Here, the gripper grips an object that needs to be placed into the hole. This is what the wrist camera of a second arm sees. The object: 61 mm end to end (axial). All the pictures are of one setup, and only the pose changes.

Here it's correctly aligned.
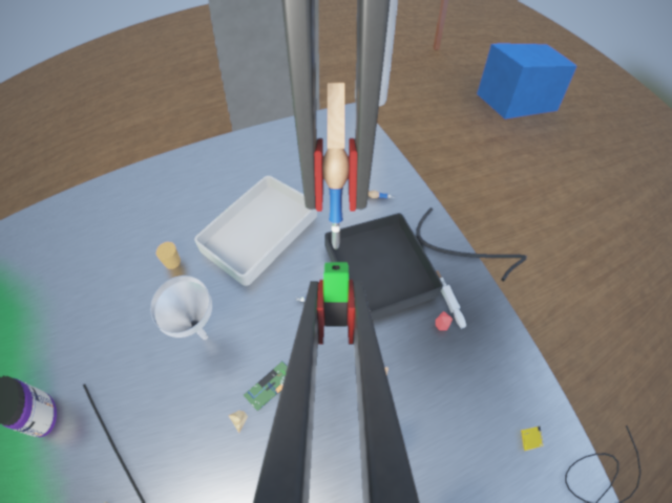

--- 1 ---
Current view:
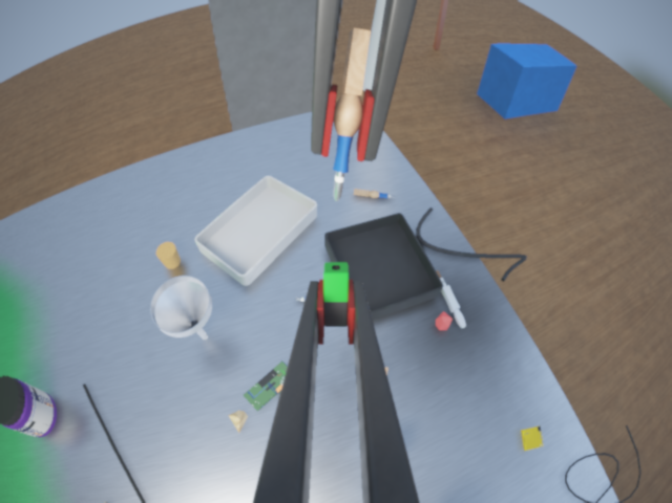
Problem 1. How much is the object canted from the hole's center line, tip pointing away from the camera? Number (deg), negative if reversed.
+1
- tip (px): (336, 200)
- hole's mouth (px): (336, 267)
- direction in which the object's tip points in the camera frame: [-0.13, 0.92, 0.38]

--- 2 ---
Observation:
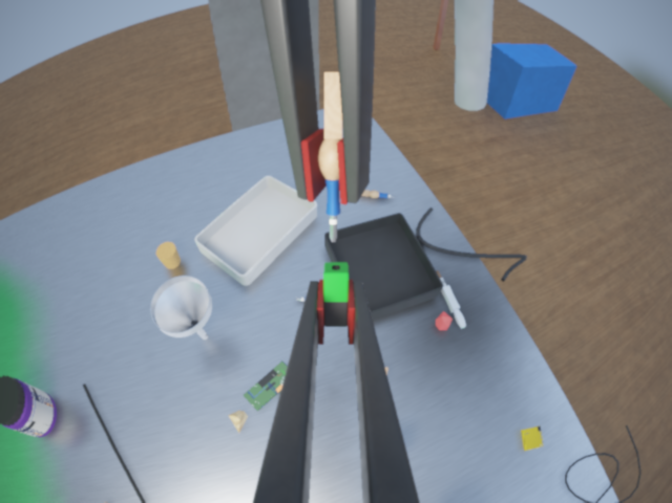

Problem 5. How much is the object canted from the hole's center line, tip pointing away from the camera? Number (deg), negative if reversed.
0
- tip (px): (333, 241)
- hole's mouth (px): (336, 267)
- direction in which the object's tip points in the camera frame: [0.00, 0.93, 0.36]

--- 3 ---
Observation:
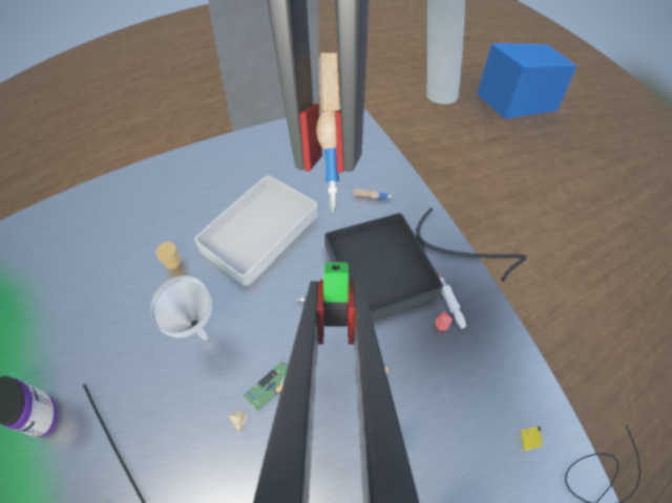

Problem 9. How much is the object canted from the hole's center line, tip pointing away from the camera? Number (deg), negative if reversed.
-11
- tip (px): (333, 211)
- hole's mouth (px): (336, 267)
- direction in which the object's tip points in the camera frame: [0.04, 0.98, 0.17]

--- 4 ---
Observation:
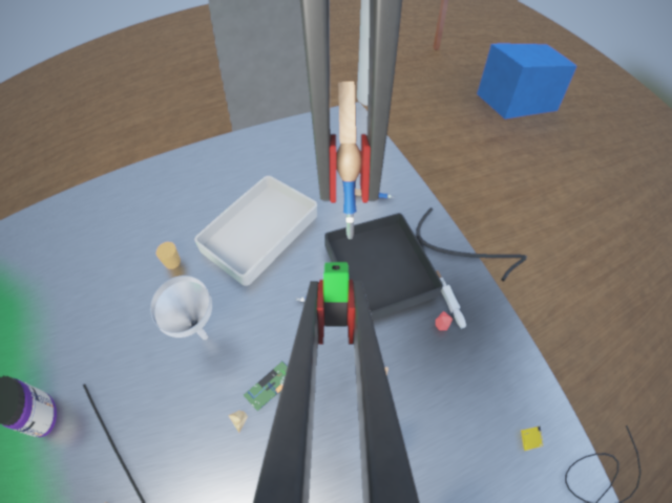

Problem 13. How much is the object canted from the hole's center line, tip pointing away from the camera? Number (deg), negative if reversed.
-1
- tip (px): (350, 238)
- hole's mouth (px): (336, 267)
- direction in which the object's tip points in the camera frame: [0.03, 0.94, 0.35]

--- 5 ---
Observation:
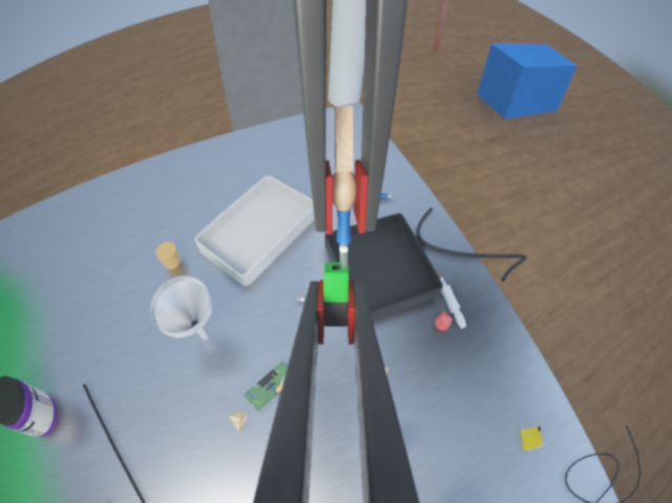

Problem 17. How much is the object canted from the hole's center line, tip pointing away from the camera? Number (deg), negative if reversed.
+1
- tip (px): (343, 267)
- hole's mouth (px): (336, 267)
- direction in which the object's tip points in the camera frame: [0.01, 0.93, 0.37]

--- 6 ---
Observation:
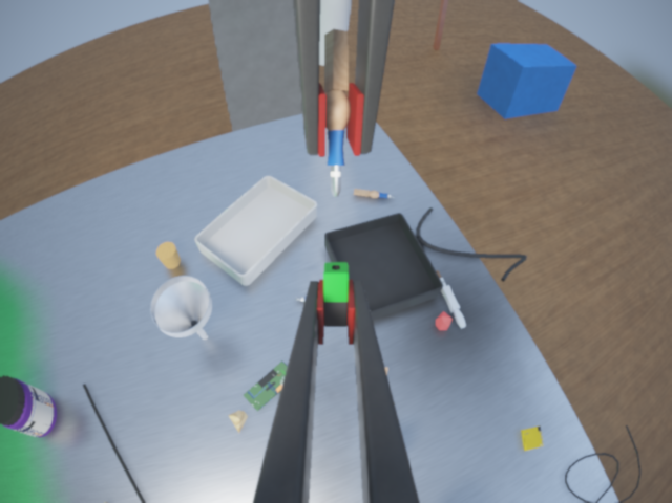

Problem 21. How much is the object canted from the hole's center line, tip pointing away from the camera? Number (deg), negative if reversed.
-7
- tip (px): (335, 196)
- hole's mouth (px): (336, 267)
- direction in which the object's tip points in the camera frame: [0.00, 0.97, 0.25]

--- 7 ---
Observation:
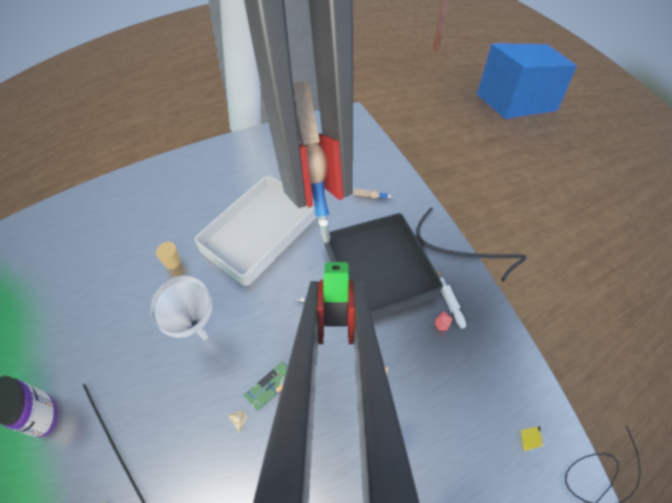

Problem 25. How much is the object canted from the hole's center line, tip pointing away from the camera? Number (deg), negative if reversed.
-3
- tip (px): (327, 241)
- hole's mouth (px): (336, 267)
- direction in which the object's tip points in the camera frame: [0.16, 0.93, 0.32]
